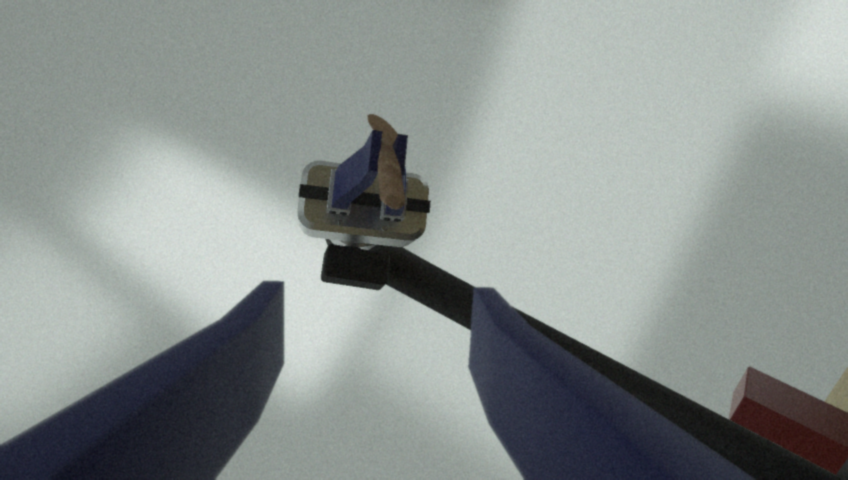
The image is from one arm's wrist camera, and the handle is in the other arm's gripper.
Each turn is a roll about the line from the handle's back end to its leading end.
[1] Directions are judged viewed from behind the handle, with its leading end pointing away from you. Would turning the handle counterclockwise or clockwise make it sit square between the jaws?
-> Clockwise
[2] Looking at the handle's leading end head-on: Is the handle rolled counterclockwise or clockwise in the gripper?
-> Clockwise
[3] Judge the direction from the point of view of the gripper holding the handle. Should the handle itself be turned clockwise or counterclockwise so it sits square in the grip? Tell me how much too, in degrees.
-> 30° clockwise
